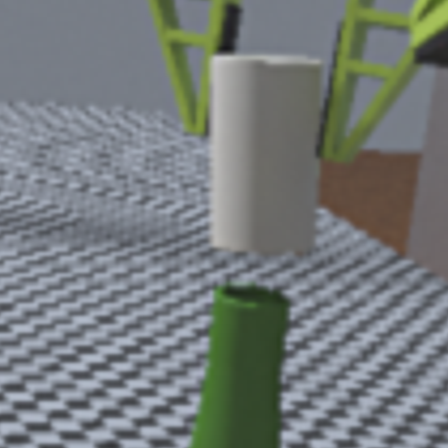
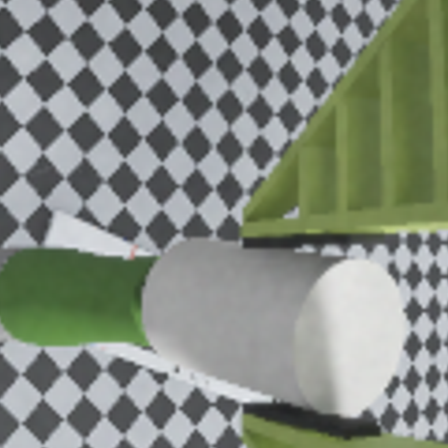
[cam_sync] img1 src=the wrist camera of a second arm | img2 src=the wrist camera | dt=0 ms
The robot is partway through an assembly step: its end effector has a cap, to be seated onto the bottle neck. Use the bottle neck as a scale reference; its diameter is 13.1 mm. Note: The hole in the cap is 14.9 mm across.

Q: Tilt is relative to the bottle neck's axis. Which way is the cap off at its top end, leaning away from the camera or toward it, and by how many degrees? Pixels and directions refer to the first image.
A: Away from the camera, 4°
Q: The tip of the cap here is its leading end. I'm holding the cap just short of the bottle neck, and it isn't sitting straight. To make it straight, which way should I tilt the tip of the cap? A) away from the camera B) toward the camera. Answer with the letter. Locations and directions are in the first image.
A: A
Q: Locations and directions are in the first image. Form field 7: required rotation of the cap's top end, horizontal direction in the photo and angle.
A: Right, 5°
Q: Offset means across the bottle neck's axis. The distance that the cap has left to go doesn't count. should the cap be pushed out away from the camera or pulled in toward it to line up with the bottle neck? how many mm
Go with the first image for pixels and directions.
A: pulled in toward the camera, 1.7 mm
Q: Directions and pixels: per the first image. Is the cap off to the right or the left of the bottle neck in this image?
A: The right
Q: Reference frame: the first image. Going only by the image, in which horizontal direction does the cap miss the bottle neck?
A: Rightward
